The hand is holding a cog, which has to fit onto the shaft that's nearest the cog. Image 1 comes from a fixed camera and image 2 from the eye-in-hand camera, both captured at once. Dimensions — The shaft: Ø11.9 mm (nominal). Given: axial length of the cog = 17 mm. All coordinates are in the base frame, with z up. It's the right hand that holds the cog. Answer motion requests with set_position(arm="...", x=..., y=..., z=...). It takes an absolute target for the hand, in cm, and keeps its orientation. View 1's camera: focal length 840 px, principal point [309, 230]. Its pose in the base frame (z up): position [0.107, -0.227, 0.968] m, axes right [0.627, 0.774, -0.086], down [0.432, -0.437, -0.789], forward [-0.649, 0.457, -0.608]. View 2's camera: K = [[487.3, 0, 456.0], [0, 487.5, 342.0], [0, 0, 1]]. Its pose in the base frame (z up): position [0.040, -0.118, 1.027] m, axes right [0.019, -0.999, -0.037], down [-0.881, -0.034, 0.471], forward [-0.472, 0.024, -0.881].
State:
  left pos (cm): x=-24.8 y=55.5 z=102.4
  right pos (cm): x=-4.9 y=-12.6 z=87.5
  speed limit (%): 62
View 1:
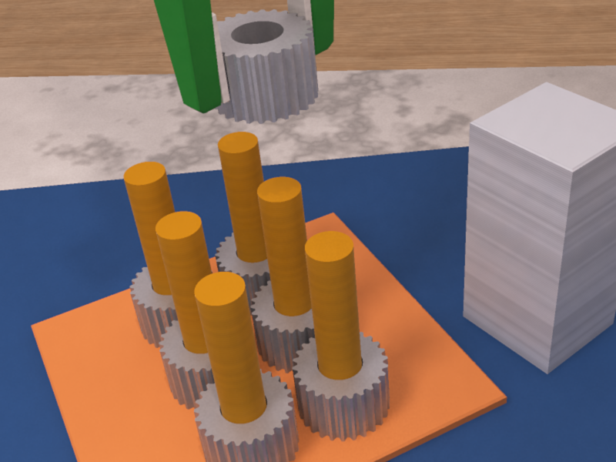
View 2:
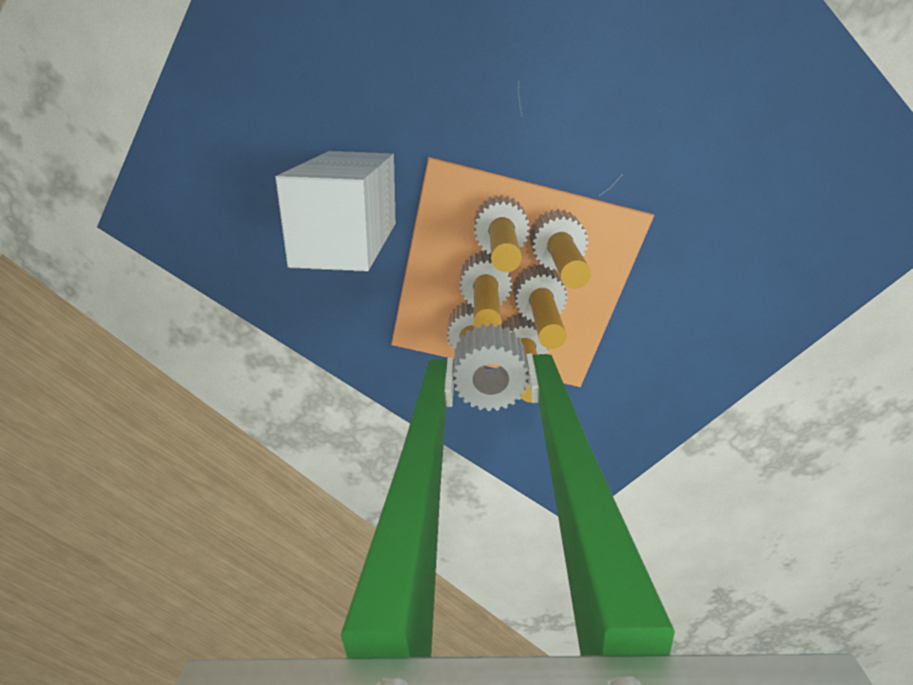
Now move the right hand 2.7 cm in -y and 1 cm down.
set_position(arm="right", x=-4.9, y=-15.3, z=86.5)
